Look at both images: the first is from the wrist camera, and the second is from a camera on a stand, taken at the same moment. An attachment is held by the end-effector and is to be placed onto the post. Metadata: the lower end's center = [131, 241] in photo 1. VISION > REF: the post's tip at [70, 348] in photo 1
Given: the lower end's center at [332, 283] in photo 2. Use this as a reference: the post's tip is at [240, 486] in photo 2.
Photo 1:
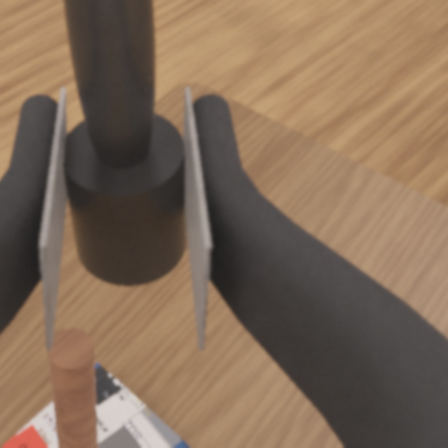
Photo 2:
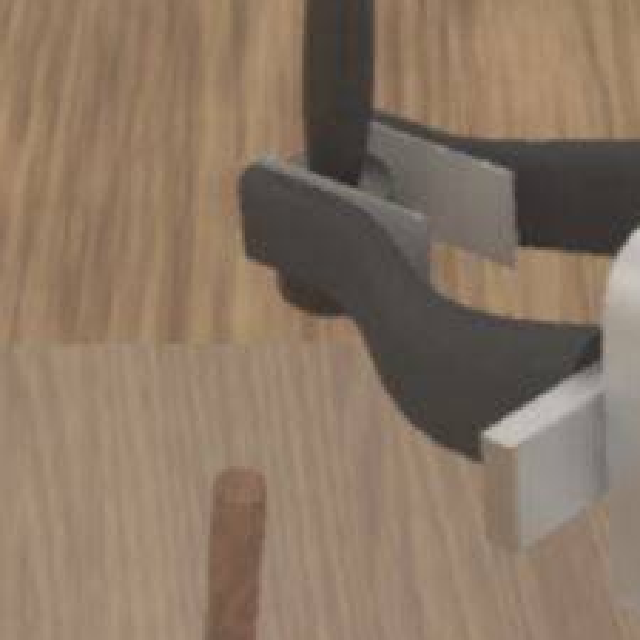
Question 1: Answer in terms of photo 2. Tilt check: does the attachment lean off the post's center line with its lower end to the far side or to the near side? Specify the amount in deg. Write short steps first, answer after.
If it were straight, the attachment would be seen about 53° from end-on
It's seen about 51° from end-on
Its tail end leans 53 - 51 = 2° to the near side, so its lower end points to the far side
So: 2 degrees to the far side
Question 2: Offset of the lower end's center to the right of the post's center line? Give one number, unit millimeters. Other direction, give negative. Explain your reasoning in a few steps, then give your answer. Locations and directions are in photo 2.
Lower end at [332, 283], post at [240, 486]
Gap along the axis ≈ 39.9 mm
Pushed straight on, it lands at [315, 474]
Its miss has a component of 74.1 px right
Scale that way ≈ 6.03 px/mm
Offset = 74.1 / 6.03 = 12.3 mm
So: +12.3
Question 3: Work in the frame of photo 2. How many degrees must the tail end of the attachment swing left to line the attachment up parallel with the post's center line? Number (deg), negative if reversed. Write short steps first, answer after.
Lower end at [332, 283]
50 mm back along its center line: [339, 21]
If it were straight, that would be at [355, 13]
The difference has a component of 14.9 px left
At about 6.76 px/mm, that's 14.9 / 6.76 = 2.2 mm
Its tail end leans asin(2.2 / 50) = 3° that way, so its lower end points right
So: -3
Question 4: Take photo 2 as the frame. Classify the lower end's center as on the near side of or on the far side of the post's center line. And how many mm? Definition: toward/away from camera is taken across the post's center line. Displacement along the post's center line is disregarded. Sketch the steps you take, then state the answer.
Photo 2: lower end at [332, 283], post at [240, 486]
Photo 1: lower end at [131, 241], post at [70, 348]
Let g be the gap along the axis, d the offset away from photo 2's camera, and s the offset to the right in photo 2
s ≈ 12.3 mm
In photo 2 it looks 33.0 mm out along the axis: 0.76 g + 0.65 d - 0.01 s = 33.0
In photo 1 it looks 10.9 mm across the axis (right is positive): 0.81 d + 0.58 s = 10.9
Solving: g = 39.6 mm, d = 4.6 mm
So: 4.6 mm to the far side
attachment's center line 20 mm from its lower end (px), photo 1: [122, 152]
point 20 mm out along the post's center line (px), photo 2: [246, 392]
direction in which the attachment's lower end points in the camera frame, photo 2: [0.03, 0.81, 0.59]
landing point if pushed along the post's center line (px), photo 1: [130, 376]
